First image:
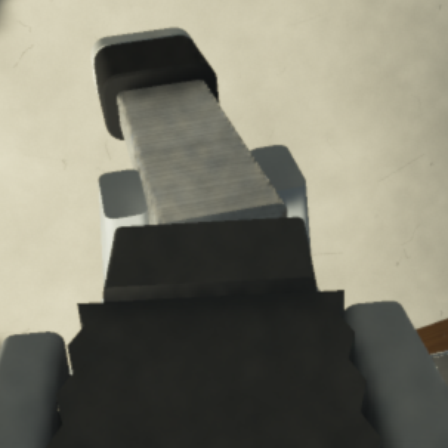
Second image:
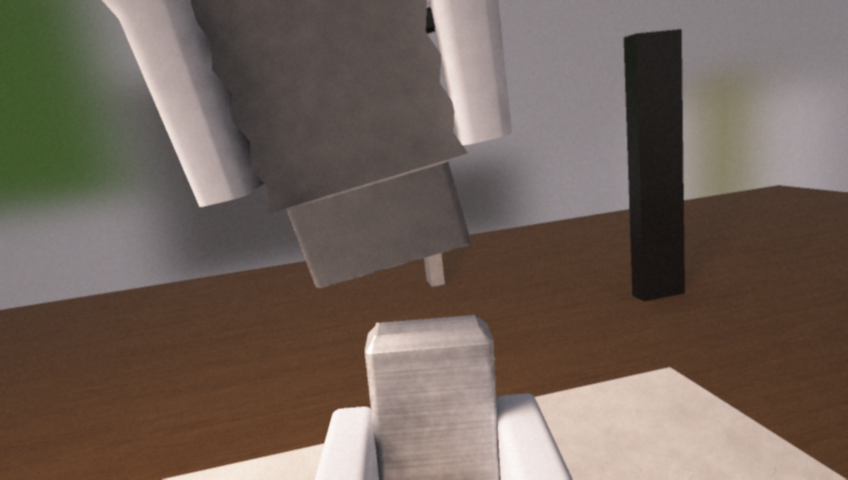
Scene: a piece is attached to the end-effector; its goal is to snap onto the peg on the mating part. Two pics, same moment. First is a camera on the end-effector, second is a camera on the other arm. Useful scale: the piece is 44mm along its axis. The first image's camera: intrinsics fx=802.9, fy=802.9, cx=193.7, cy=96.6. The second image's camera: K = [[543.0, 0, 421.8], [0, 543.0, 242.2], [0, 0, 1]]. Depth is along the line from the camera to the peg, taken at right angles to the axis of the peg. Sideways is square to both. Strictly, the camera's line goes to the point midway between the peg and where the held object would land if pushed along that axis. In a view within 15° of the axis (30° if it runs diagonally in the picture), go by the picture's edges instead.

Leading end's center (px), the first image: [212, 266]
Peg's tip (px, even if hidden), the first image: [228, 247]
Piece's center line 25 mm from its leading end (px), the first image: [213, 412]
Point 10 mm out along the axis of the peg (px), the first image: [244, 284]
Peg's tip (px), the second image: [427, 325]
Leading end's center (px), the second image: [394, 253]
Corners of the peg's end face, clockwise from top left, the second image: [376, 322], [477, 313], [482, 328], [373, 337]
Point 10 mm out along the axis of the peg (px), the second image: [422, 263]
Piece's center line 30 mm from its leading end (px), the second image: [332, 65]
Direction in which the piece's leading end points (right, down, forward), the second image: [0.29, 0.92, 0.28]
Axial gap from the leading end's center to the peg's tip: 11.0 mm
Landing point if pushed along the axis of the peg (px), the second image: [400, 317]
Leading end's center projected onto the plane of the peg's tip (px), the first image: [196, 226]
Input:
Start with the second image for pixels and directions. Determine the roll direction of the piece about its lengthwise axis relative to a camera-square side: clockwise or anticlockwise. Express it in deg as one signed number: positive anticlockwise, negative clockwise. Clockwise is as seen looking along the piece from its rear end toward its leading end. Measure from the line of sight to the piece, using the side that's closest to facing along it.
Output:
-7
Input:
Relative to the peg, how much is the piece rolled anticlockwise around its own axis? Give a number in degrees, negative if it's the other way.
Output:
-1
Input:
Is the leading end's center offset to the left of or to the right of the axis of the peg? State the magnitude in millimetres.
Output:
Left, 4.2 mm
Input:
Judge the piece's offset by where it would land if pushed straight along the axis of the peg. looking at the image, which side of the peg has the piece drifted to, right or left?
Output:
left
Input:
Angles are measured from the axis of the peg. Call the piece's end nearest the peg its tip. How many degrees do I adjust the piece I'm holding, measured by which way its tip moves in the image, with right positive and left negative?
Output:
-12°
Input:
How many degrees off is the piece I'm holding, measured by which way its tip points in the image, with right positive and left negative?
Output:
12°
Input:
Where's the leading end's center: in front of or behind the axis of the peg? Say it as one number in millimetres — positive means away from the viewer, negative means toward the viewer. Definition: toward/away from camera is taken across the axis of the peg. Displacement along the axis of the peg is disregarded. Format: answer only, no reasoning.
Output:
4.4
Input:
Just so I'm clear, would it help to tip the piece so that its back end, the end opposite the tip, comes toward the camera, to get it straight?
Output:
No
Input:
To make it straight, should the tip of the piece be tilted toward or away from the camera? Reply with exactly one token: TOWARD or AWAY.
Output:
TOWARD
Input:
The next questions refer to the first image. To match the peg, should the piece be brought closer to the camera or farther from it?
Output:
Farther
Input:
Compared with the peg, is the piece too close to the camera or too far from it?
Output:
Too close
